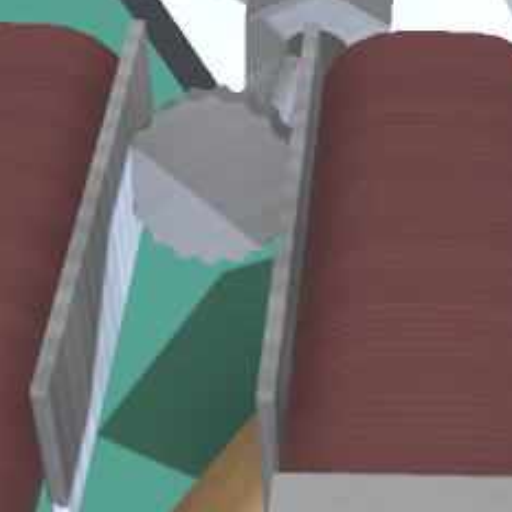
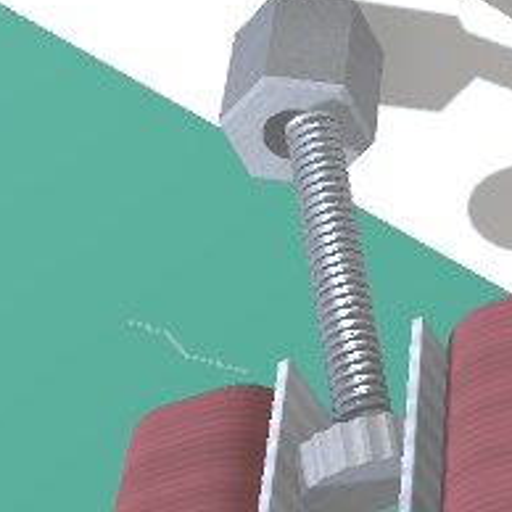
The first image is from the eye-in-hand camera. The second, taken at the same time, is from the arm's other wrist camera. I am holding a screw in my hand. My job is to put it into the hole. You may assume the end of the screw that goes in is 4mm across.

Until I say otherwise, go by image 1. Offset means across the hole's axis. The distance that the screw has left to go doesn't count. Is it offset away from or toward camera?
Away
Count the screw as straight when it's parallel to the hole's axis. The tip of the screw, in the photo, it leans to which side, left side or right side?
right
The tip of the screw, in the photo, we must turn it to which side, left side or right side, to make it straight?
left
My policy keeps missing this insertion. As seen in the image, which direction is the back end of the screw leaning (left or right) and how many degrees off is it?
Left, 7 degrees
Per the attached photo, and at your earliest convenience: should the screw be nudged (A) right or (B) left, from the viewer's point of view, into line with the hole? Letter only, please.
A
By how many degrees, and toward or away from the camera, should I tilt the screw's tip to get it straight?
22 degrees, toward the camera.
